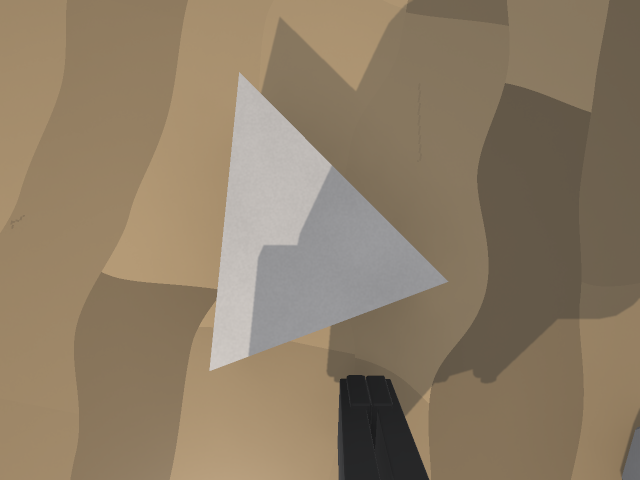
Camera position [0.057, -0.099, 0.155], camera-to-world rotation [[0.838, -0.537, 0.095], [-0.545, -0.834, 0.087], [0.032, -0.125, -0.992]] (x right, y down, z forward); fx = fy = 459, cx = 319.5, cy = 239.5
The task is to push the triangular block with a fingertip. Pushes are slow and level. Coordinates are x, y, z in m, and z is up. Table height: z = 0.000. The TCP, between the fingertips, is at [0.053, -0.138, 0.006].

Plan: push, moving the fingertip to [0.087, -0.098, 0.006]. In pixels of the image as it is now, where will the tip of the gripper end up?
[380, 245]

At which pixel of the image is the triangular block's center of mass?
[300, 245]

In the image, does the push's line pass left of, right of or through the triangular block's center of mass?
Right of it

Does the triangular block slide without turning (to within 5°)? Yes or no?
No
